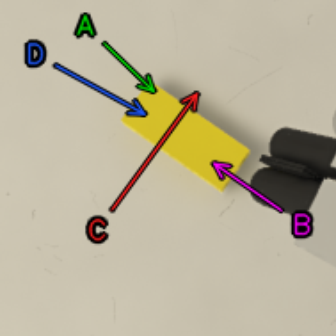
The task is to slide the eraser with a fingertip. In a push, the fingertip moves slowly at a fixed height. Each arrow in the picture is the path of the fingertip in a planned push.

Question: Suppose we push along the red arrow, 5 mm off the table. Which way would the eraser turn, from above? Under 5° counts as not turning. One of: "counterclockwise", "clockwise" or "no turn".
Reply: clockwise
